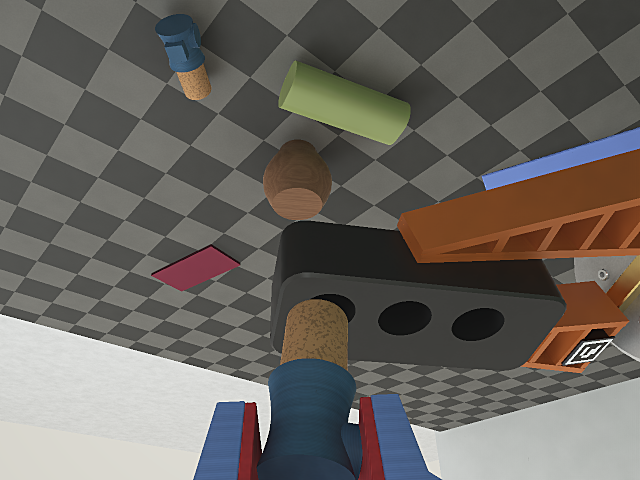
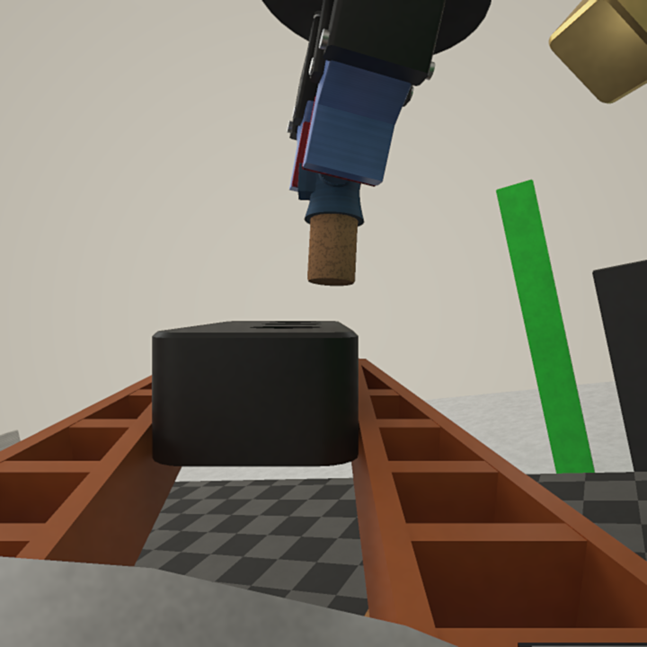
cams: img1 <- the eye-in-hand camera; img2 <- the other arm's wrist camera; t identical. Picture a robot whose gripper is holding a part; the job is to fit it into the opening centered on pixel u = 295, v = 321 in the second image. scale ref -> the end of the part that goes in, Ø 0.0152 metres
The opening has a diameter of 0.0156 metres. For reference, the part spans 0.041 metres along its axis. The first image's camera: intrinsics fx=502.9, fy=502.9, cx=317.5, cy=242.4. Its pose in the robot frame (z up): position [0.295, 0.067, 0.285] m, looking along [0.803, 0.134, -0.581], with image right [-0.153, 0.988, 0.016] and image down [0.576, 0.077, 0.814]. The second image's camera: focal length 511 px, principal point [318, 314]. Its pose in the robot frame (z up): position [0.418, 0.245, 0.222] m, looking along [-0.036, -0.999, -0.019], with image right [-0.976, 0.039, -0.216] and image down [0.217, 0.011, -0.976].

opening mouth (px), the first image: [328, 312]
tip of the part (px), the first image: [317, 320]
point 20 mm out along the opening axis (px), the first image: [333, 373]
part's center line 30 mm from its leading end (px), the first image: [308, 429]
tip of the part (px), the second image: [331, 282]
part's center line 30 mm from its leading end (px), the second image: [335, 190]
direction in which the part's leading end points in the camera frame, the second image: [-0.05, 0.99, -0.11]
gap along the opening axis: 12 mm
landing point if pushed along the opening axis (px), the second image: [331, 321]
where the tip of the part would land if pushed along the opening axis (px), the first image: [315, 283]
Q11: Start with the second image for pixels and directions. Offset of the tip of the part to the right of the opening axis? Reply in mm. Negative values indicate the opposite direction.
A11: 11
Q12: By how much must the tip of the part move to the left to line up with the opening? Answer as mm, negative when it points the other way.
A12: 11
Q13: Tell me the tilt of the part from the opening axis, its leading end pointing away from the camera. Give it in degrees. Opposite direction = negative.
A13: -7
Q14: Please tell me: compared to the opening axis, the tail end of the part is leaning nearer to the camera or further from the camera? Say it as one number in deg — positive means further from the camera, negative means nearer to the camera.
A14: 7
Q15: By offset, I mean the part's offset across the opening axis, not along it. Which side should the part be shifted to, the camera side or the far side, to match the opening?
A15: The camera side, 6 mm.
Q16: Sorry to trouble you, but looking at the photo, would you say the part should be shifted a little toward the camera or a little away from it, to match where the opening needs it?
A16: toward
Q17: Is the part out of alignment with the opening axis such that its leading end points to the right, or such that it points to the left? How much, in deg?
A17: left, 3°
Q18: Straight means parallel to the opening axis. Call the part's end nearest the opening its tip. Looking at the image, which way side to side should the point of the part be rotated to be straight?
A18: Right
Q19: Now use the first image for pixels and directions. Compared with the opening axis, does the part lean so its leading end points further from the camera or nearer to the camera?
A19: further
